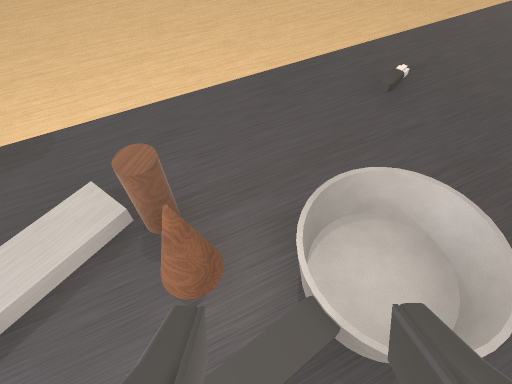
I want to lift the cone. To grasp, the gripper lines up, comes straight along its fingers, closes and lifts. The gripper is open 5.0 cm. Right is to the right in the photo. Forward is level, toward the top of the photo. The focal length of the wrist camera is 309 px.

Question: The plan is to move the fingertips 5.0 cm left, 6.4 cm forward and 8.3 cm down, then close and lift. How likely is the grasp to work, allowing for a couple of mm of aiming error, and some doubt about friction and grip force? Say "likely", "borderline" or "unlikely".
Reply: likely

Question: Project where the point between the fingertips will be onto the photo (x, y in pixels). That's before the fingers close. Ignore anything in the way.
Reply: (194, 254)

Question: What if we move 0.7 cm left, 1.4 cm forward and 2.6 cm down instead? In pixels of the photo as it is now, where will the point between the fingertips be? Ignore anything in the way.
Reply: (268, 309)

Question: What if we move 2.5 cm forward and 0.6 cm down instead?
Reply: (289, 257)
